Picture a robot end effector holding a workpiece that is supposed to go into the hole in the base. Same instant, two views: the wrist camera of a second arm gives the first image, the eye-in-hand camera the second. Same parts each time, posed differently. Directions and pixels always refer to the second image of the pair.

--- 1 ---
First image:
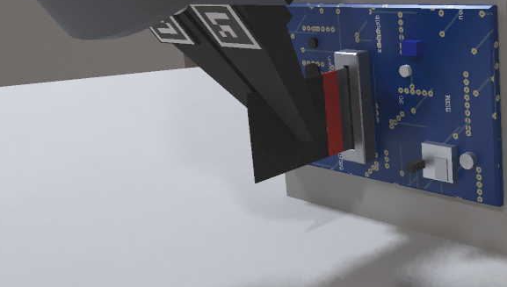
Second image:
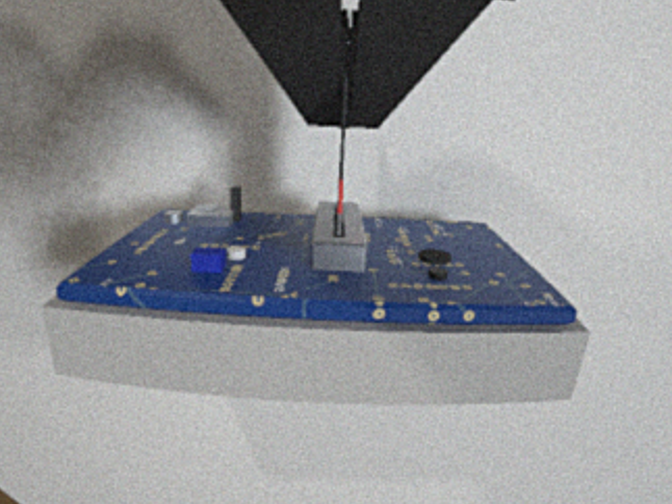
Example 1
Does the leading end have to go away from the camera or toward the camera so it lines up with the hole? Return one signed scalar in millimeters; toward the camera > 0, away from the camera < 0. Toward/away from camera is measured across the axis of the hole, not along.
0.0
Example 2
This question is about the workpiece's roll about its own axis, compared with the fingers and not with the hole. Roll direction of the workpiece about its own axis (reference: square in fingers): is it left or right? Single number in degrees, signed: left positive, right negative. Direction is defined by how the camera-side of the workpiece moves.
0
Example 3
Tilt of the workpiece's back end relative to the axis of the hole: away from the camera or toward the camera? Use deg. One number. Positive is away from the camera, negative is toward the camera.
0
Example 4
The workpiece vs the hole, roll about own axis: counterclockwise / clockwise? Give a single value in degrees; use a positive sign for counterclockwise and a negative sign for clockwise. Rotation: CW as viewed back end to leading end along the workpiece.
0
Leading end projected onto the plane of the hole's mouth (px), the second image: (338, 218)

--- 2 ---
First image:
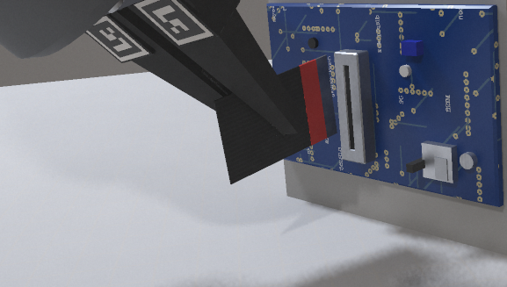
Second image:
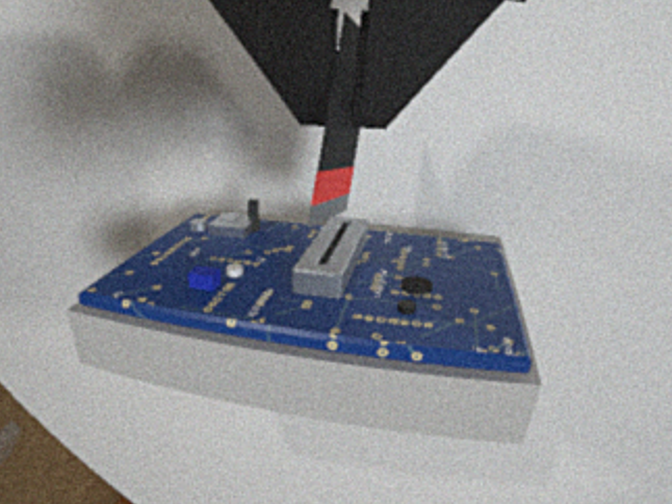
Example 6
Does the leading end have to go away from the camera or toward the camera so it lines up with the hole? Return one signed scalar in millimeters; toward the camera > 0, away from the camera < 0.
-5.6
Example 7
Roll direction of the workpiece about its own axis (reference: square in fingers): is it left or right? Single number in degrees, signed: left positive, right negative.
+17
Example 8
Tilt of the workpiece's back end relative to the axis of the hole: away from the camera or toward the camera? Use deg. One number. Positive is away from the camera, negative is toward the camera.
+7
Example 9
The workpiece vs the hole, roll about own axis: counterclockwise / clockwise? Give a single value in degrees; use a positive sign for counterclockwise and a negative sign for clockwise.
-5
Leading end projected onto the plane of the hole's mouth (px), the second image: (328, 250)
